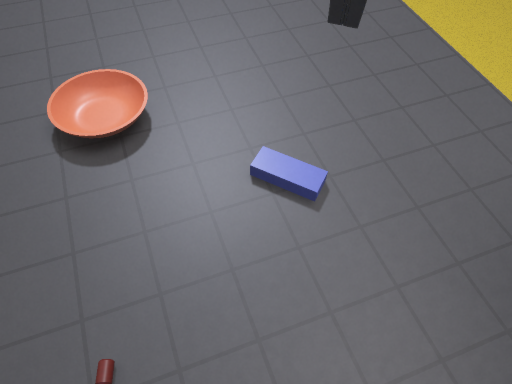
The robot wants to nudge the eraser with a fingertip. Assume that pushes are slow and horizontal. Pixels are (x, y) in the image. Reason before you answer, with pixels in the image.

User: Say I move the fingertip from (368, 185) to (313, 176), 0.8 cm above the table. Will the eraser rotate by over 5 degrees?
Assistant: Center of mass: (288, 173)
The line of the push goes through the center of mass.
That leaves almost no lever to turn it.
Answer: No.
